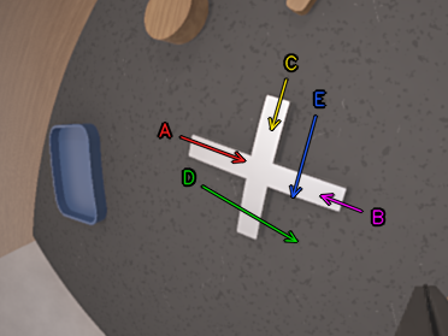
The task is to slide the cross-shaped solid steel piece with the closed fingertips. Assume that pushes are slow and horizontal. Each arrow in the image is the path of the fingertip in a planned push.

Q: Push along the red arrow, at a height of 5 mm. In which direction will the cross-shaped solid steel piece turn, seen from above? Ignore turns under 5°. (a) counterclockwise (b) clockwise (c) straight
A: c

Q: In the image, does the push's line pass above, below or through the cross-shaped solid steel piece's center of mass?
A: Through it

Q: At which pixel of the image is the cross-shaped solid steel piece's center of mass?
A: [261, 169]
